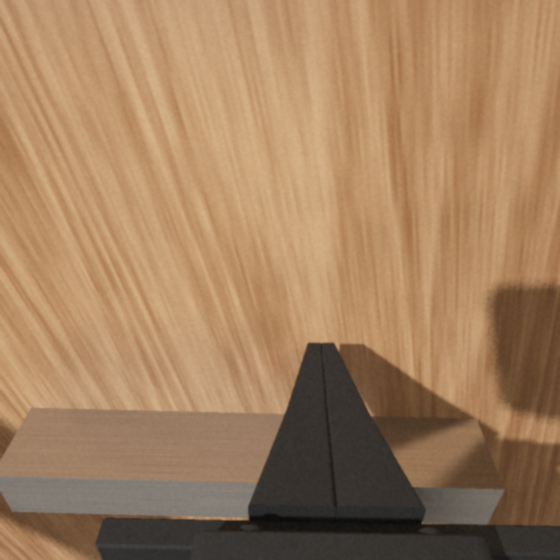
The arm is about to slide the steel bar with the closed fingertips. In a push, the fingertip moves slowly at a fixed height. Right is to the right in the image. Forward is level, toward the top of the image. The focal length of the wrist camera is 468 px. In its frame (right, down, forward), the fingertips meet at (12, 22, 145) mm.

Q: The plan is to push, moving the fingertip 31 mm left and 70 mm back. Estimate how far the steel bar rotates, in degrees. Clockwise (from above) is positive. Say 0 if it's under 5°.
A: 0

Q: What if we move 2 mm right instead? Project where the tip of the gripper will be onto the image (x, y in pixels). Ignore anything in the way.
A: (325, 351)

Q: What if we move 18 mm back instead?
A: (318, 390)

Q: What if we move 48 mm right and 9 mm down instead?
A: (467, 334)

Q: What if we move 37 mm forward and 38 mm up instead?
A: (339, 348)

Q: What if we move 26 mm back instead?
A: (316, 407)

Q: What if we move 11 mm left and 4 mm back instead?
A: (286, 360)
